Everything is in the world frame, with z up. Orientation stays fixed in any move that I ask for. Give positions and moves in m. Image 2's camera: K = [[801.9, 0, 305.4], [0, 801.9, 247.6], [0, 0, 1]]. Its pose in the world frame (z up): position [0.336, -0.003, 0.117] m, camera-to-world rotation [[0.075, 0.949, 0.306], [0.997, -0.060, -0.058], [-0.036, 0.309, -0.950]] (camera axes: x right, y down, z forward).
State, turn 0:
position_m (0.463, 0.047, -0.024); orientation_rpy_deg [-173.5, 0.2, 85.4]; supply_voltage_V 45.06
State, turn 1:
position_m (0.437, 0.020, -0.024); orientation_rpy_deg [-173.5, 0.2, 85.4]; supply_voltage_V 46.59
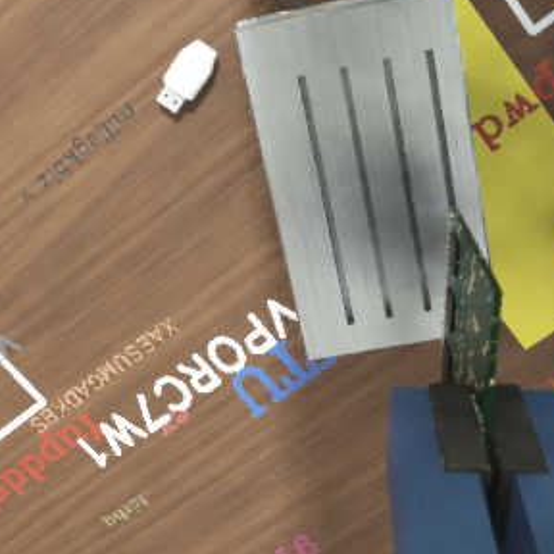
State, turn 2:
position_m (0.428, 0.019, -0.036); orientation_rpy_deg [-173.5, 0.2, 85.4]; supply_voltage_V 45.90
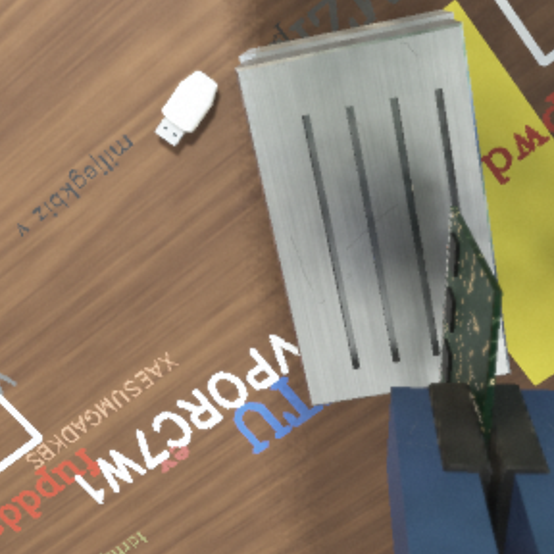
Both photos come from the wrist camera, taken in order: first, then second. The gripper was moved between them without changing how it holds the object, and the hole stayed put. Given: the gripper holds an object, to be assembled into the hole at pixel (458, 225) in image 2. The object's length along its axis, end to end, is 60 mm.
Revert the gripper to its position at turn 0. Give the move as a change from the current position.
(0.035, 0.028, 0.012)
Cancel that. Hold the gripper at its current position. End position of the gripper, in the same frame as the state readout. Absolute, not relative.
(0.428, 0.019, -0.036)
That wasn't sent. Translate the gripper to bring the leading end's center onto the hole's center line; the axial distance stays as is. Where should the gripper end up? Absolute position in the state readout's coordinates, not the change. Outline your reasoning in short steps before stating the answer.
Now at (0.428, 0.019, -0.036)
Move by (-0.027, 0.006, 0.000)
x: 0.428 - 0.027 = 0.401
y: 0.019 + 0.006 = 0.025
z: -0.036 + 0.000 = -0.036
Answer: (0.401, 0.025, -0.036)
